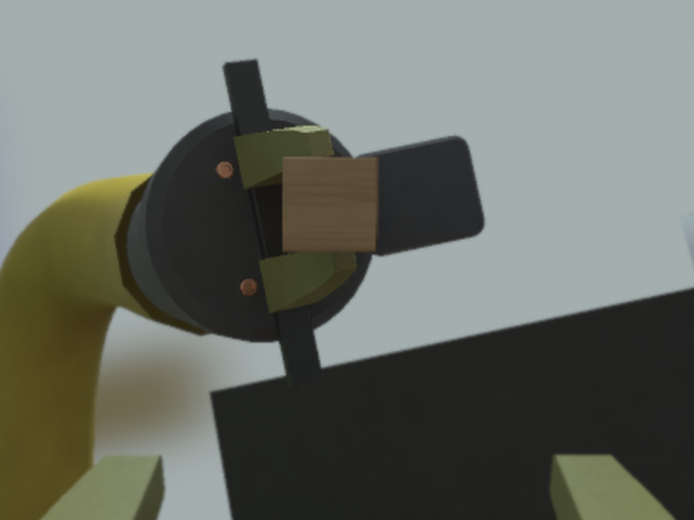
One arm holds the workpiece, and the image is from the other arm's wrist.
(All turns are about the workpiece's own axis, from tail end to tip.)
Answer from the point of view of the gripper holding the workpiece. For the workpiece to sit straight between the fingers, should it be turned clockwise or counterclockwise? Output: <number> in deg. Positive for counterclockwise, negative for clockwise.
-12
